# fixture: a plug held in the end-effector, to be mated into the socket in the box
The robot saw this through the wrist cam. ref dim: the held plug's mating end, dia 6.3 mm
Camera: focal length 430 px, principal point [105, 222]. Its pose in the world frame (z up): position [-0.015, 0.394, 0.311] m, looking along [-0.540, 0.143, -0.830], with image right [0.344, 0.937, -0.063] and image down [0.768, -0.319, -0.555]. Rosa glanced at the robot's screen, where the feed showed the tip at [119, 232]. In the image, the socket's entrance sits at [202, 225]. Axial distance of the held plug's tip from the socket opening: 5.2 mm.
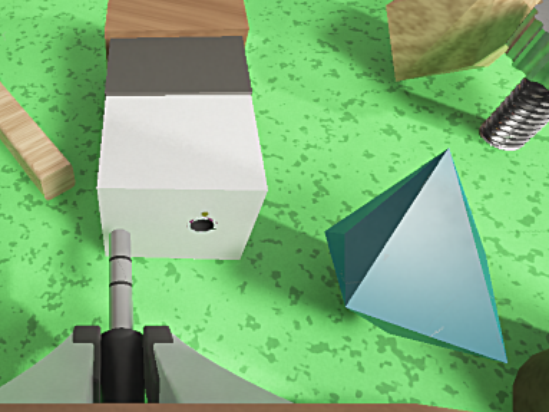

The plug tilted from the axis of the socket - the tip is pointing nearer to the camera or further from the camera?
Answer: nearer
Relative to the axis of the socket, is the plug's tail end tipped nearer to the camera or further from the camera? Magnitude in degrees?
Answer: further, 2 degrees
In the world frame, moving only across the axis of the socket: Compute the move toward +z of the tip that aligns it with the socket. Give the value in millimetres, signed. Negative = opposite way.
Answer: -3.3
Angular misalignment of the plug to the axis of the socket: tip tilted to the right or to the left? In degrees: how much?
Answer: left, 4 degrees
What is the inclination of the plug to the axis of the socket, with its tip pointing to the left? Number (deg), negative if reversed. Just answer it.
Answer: +4
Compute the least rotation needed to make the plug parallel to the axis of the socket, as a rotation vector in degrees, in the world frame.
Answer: [-1, -2, -4]
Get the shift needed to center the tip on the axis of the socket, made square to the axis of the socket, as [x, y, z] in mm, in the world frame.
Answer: [9.9, 22.1, -3.3]
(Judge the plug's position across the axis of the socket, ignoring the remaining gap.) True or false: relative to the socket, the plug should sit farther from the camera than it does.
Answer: True
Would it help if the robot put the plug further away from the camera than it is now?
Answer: Yes
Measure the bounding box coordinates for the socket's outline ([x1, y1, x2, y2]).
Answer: [189, 219, 214, 232]
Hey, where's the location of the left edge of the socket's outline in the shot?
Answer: [189, 225]
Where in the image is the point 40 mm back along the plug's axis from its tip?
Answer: [122, 376]
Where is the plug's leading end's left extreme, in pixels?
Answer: [111, 233]
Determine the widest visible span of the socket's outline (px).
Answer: 24 px
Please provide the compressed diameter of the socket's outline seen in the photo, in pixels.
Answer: 13 px
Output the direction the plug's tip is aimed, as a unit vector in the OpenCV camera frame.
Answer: [0.00, -0.85, 0.53]
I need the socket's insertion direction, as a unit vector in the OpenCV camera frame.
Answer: [0.07, -0.83, 0.55]
